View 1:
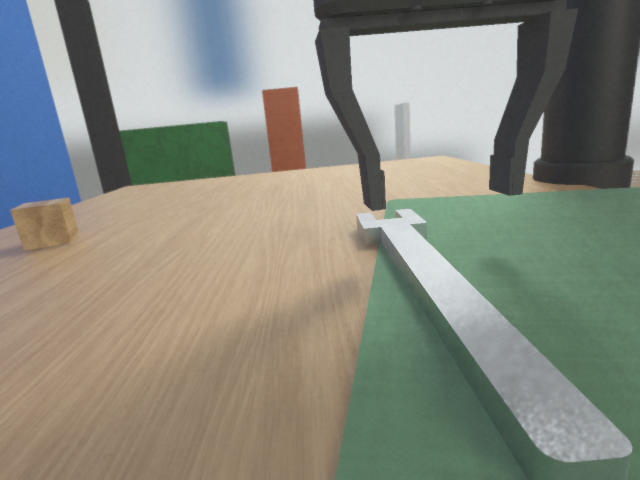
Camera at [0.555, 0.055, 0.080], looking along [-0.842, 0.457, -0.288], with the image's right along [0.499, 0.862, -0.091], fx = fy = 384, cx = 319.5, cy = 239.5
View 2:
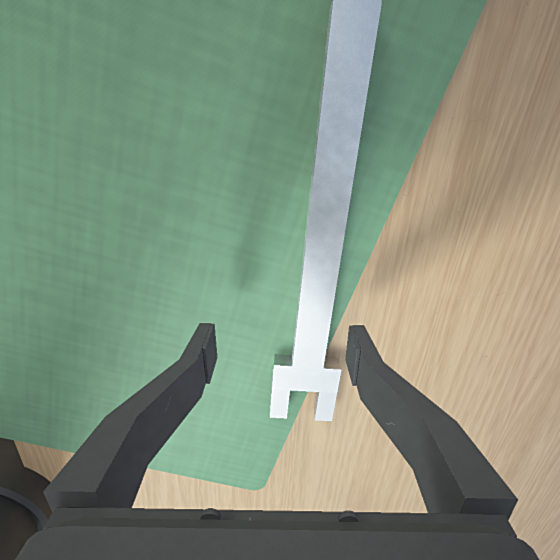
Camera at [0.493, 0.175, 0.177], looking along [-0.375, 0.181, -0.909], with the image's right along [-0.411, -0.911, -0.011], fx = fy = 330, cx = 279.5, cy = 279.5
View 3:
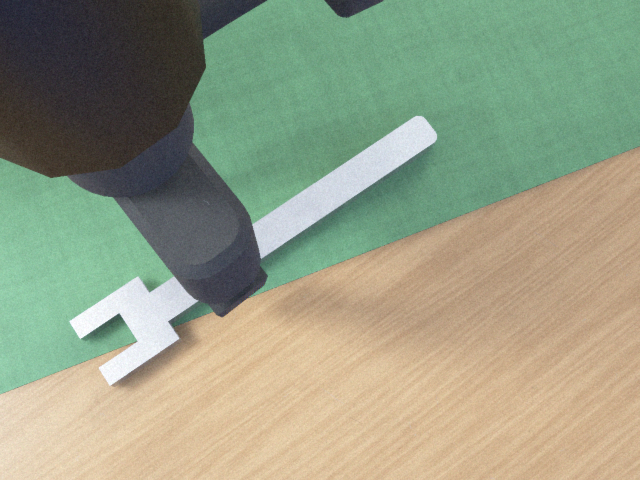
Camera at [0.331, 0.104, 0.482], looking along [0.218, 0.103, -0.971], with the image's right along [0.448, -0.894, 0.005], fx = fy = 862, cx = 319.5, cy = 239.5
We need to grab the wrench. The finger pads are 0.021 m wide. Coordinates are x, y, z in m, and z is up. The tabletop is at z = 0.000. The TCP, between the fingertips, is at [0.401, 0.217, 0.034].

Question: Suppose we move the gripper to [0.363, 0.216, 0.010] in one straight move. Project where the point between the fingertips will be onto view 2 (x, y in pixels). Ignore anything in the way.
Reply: [309, 365]

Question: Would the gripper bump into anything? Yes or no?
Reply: No

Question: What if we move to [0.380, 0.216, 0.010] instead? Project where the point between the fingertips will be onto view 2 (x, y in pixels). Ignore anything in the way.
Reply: [298, 344]

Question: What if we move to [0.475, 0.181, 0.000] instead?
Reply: [288, 169]

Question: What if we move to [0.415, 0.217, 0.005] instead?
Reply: [272, 294]
